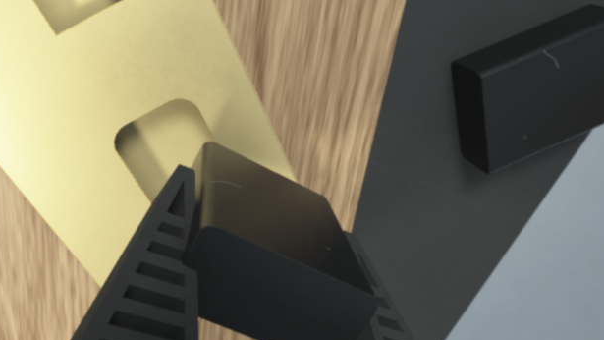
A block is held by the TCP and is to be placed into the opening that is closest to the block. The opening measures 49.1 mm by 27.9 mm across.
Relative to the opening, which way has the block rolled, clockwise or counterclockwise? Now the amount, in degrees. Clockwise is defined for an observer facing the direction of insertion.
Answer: 36.4 degrees counterclockwise

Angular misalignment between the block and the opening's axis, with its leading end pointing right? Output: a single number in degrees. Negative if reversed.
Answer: 7.8

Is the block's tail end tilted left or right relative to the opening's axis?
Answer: Left

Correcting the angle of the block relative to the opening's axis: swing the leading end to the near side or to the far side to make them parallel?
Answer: Near side

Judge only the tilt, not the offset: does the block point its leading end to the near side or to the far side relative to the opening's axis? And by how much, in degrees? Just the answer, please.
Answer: 9.0 degrees to the far side

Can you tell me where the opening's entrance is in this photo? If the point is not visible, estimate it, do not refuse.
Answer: (186, 178)

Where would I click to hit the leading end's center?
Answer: (254, 198)

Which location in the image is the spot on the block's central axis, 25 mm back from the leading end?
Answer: (261, 235)

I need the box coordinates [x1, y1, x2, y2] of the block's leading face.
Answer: [175, 137, 331, 253]

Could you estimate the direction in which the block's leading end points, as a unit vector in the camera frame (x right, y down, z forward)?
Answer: [-0.10, -0.44, 0.89]

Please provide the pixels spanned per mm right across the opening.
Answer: 3.2

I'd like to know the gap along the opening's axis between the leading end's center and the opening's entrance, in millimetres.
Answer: 22

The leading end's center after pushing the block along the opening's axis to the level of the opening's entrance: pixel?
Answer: (237, 168)

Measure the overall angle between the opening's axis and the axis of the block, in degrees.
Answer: 11.9
